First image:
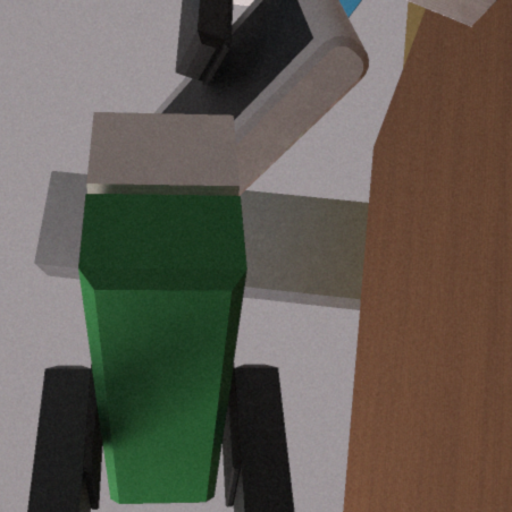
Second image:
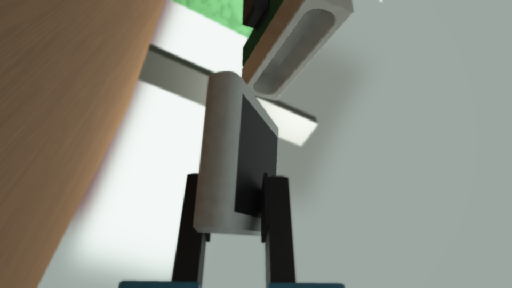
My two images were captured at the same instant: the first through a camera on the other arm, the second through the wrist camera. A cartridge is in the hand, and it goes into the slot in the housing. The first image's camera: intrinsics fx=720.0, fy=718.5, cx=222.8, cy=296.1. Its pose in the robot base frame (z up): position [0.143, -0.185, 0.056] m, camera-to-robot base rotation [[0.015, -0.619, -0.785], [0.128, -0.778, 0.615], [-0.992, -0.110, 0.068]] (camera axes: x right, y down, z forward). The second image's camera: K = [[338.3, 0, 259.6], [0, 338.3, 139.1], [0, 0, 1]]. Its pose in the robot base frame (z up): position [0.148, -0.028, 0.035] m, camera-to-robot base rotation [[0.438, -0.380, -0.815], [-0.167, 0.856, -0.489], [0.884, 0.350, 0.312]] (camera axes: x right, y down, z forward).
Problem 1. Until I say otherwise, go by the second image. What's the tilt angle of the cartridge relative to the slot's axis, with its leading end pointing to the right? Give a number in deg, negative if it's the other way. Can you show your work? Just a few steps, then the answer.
Leading end at [249, 105]
30 mm back along its center line: [243, 199]
If it were straight, that would be at [247, 196]
The difference has a component of 5.1 px to the left
At about 3.45 px/mm, that's 5.1 / 3.45 = 1.5 mm
Its tail end leans asin(1.5 / 30) = 3° that way, so its leading end points to the right
Answer: +3
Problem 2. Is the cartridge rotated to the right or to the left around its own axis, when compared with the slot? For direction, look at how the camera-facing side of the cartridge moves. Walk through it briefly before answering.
Across its leading end, its midline runs from [239, 105] to [260, 104]
Matched to the slot, that would run from [239, 103] to [259, 107]
So it's rolled about 39° to the left
Answer: Left
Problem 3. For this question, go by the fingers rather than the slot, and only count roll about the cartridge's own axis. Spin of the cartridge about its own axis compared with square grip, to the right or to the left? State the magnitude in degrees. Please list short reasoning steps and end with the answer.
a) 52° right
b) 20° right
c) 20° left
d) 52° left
Across its leading end, its midline runs from [239, 105] to [260, 104]
Square in the fingers, that would run from [239, 104] to [260, 106]
So it's rolled about 20° to the left
Answer: c
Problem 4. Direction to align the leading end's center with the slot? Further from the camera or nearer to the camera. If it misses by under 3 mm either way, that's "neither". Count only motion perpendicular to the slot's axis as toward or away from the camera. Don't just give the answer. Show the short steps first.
The second image: leading end at [249, 105], slot at [288, 59]
The first image: leading end at [252, 154], slot at [163, 265]
Let g be the gap along the axis, d the offset away from the second image's camera, and s the offset to the right in the second image
s ≈ -13.2 mm
In the second image it looks 13.6 mm out along the axis: 0.78 g + 0.62 d + 0.04 s = 13.6
In the first image it looks 19.0 mm out along the axis: 0.76 g - 0.59 d + 0.27 s = 19.0
Solving: g = 24.0 mm, d = -7.4 mm
Answer: Further
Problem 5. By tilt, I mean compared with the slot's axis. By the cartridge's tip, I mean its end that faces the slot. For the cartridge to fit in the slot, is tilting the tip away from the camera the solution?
Yes
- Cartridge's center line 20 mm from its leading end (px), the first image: [241, 99]
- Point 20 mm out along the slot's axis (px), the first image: [163, 174]
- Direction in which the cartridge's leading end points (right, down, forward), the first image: [0.08, 0.67, -0.73]
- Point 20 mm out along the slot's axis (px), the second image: [289, 106]
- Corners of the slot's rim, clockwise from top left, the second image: [310, 5], [340, 16], [272, 96], [249, 90]
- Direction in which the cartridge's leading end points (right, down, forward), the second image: [0.05, -0.96, 0.28]
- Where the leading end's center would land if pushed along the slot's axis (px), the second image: [251, 46]
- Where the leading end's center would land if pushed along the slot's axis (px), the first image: [264, 260]
